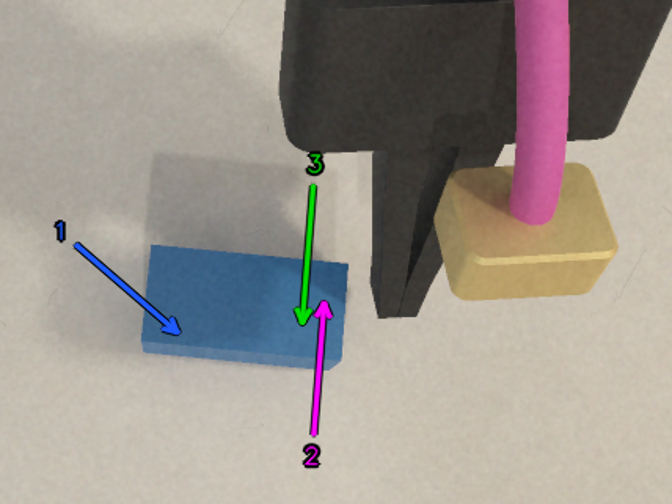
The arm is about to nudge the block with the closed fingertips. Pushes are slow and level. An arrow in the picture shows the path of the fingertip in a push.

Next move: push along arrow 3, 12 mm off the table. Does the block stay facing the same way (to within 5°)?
No
